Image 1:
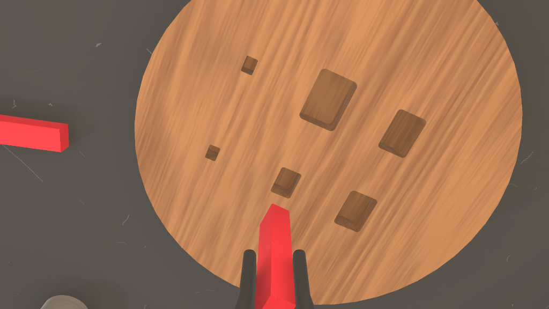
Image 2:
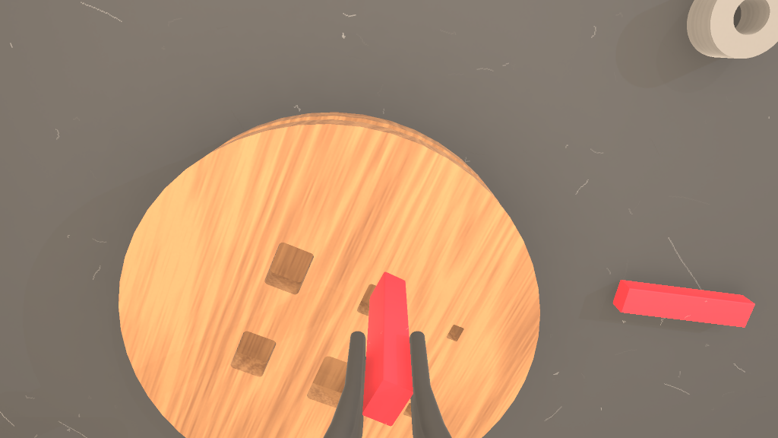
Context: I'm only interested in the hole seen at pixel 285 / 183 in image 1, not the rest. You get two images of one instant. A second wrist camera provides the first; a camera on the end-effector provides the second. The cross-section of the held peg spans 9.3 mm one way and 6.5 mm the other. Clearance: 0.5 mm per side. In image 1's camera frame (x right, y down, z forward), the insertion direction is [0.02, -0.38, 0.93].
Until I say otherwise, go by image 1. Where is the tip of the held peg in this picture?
(274, 218)
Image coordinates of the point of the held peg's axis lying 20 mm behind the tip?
(274, 253)
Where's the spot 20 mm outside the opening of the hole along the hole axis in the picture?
(286, 213)
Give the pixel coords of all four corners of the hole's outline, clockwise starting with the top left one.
(282, 166), (302, 174), (289, 199), (269, 191)
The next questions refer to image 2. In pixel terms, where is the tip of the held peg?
(387, 289)
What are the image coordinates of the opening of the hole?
(374, 301)
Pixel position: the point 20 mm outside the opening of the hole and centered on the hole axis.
(373, 340)
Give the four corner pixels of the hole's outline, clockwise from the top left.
(369, 283), (392, 292), (378, 320), (356, 311)
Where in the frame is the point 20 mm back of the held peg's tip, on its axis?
(387, 331)
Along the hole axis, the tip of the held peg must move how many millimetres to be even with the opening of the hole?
8.7 mm
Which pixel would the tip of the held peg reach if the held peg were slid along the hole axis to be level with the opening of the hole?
(387, 275)
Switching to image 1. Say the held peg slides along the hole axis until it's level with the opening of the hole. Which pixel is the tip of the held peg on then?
(274, 205)
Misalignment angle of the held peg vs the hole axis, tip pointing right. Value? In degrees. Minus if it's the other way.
-0.9
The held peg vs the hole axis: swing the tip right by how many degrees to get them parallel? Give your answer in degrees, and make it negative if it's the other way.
0.9
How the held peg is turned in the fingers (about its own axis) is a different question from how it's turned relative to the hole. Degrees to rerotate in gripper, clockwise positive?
-26.9°
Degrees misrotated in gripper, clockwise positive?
+26.9°
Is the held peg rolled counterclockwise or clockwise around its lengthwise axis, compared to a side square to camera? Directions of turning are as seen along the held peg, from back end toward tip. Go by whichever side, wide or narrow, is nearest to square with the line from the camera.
clockwise
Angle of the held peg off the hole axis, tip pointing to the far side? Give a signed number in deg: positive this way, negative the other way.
1.2
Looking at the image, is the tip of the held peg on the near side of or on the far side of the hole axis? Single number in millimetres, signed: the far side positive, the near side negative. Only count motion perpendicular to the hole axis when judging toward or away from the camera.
8.6
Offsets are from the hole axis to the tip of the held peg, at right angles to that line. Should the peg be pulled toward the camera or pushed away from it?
pulled
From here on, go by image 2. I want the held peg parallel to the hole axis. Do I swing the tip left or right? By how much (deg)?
left, 0.9 degrees
